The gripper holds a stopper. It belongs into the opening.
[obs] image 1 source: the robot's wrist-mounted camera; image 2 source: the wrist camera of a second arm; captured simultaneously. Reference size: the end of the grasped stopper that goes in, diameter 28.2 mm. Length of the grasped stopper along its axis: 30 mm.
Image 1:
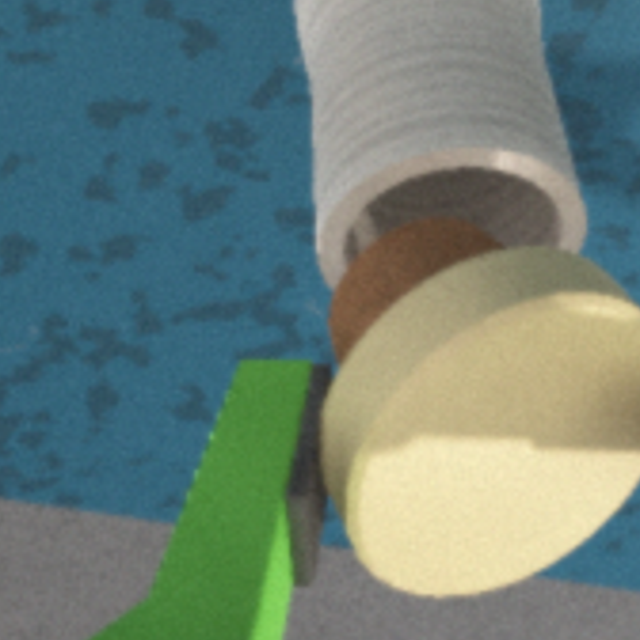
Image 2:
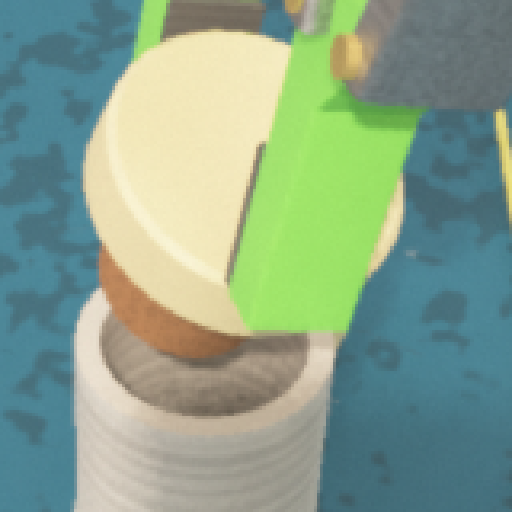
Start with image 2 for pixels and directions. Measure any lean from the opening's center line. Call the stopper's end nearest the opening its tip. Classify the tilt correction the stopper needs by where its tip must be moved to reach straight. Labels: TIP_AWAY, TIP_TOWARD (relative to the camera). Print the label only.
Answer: TIP_TOWARD

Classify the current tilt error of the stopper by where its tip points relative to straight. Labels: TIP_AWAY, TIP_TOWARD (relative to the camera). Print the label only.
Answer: TIP_AWAY

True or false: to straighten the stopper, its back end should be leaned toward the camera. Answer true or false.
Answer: false

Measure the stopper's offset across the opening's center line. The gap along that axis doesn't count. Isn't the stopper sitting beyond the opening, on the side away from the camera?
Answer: Yes

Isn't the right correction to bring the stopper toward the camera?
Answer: Yes

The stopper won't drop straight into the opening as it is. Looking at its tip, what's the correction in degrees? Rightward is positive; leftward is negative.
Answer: +18°

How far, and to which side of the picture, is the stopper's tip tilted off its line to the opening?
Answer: 18° to the left

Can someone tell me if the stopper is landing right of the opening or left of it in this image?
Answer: It's landing left of it.

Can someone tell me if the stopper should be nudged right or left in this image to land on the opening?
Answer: It should be nudged right.
